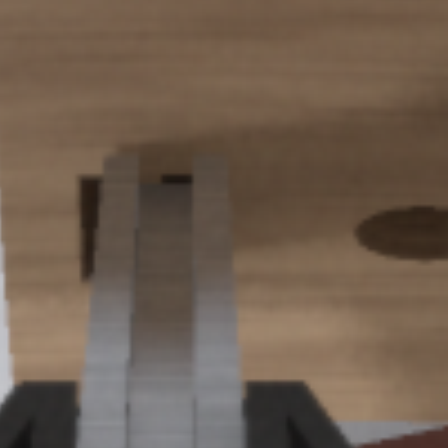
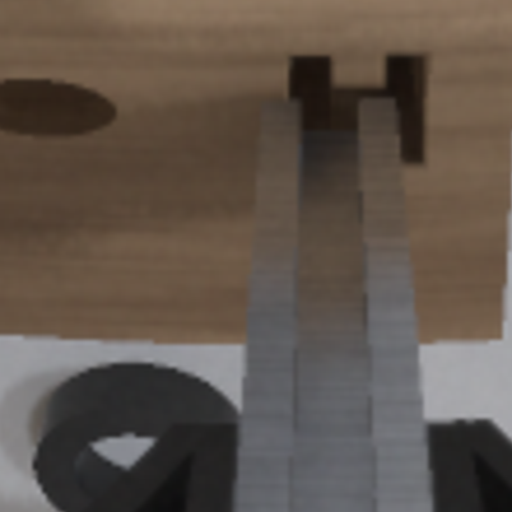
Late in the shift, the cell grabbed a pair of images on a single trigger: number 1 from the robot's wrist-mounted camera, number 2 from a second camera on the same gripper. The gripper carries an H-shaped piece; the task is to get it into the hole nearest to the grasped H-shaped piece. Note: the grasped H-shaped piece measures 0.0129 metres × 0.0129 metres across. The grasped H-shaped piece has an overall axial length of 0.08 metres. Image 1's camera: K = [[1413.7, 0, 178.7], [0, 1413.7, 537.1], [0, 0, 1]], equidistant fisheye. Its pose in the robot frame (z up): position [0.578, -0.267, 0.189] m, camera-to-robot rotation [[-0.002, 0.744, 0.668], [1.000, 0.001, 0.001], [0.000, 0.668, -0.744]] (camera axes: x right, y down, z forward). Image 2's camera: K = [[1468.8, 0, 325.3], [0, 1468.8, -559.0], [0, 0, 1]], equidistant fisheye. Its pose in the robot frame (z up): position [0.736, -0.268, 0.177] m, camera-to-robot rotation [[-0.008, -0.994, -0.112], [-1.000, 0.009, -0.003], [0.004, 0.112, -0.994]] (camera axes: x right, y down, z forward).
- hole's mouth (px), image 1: (141, 230)
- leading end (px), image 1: (166, 206)
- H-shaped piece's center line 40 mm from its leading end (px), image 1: (162, 431)
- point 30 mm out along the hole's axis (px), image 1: (134, 389)
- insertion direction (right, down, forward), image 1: [0.00, -0.67, 0.74]
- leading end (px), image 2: (329, 152)
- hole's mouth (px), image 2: (356, 113)
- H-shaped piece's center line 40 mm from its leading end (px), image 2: (332, 431)
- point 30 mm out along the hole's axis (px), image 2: (365, 304)
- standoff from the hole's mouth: 1.4 mm
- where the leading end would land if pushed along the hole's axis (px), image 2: (329, 145)
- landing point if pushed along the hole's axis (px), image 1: (166, 200)
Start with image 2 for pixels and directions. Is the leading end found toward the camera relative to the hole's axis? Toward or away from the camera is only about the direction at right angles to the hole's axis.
no
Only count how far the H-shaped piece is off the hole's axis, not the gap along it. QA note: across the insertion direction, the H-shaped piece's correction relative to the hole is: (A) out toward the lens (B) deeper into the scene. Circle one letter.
A
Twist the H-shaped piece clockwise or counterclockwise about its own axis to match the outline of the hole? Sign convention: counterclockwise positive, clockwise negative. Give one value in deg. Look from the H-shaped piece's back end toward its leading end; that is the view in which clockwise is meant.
0
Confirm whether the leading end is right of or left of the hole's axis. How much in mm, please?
left, 2.8 mm
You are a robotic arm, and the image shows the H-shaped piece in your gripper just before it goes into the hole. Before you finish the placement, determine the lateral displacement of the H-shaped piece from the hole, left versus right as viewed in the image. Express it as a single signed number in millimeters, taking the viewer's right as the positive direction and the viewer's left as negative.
-2.8 mm
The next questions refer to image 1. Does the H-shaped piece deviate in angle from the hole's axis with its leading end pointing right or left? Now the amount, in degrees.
0°
